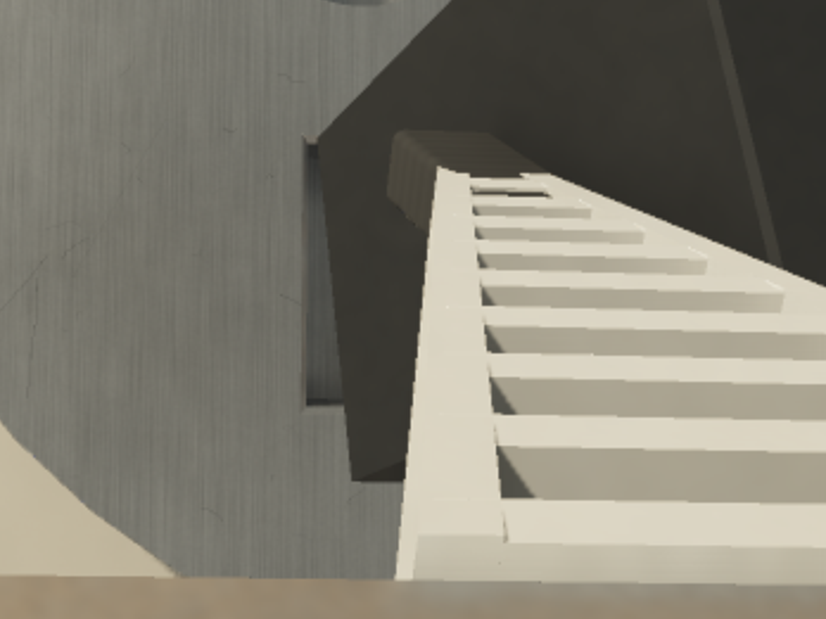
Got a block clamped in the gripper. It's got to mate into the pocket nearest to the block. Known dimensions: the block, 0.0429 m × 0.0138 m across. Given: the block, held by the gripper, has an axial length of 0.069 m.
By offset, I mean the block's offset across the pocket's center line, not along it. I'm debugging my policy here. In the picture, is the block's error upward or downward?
Downward
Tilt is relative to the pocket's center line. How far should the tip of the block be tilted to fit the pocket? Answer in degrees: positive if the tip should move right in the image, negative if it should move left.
+9.6°
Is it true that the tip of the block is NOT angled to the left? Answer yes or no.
no
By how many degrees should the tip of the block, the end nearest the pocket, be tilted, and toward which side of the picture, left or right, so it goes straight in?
9.6° to the right
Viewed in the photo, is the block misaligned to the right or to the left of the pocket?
Left
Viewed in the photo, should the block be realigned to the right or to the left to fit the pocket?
Right
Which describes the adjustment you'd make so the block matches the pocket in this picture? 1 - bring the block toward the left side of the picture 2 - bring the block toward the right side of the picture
2
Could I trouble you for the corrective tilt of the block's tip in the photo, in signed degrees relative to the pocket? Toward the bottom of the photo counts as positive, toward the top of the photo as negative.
-16.9°
